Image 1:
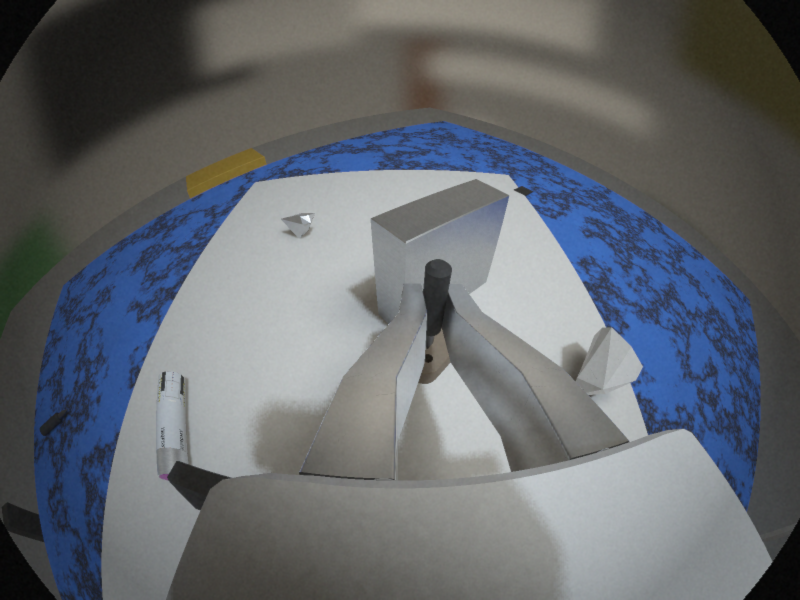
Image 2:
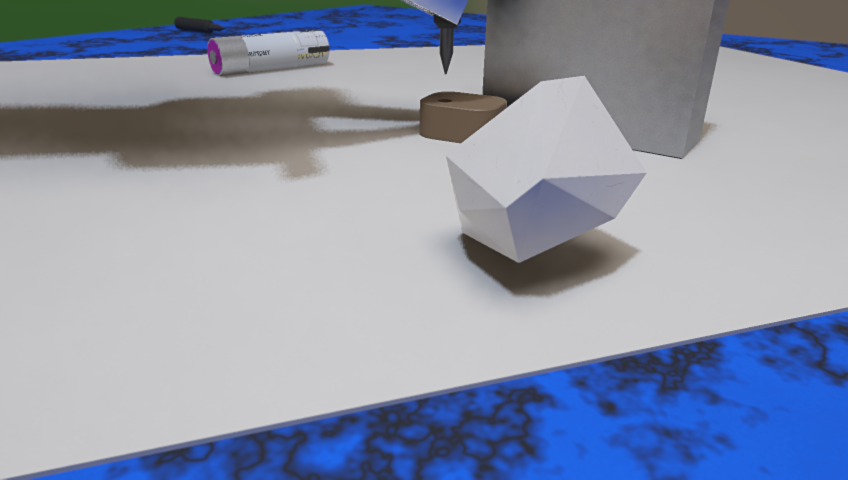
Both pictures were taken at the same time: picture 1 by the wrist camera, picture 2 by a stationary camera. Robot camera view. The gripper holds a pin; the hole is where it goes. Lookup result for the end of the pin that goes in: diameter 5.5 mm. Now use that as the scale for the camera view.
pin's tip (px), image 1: (427, 348)
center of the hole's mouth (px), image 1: (428, 358)
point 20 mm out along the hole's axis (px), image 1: (431, 339)
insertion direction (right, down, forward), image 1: [0.00, 0.66, 0.75]
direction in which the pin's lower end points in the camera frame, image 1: [0.00, 0.66, 0.75]
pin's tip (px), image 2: (445, 74)
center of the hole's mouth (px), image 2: (445, 100)
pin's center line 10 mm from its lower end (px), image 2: (446, 48)
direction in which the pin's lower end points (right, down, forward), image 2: [-0.02, 0.90, 0.43]
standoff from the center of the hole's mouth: 10.3 mm
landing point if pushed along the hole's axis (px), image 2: (444, 100)
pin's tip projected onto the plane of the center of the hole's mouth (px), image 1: (426, 357)
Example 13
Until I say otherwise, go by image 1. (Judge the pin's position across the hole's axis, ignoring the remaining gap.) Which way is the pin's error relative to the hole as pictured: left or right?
Left
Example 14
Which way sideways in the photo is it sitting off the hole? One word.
left
